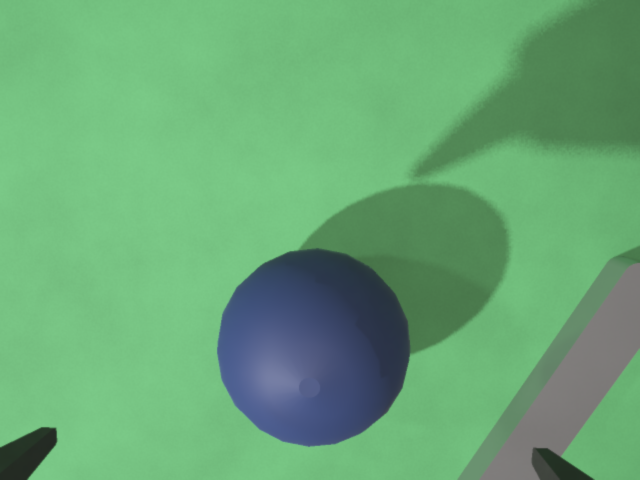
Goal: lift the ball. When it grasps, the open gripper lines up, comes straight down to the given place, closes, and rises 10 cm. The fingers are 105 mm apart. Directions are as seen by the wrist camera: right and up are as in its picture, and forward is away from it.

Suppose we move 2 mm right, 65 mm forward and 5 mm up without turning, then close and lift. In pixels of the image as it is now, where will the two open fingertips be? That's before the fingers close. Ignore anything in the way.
(159, 348) and (460, 360)

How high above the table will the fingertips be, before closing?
37 mm

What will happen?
It's held firmly, and lifts cleanly.

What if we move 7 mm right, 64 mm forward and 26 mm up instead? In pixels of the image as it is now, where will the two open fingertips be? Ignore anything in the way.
(172, 289) and (474, 299)

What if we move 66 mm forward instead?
(153, 362) and (453, 374)
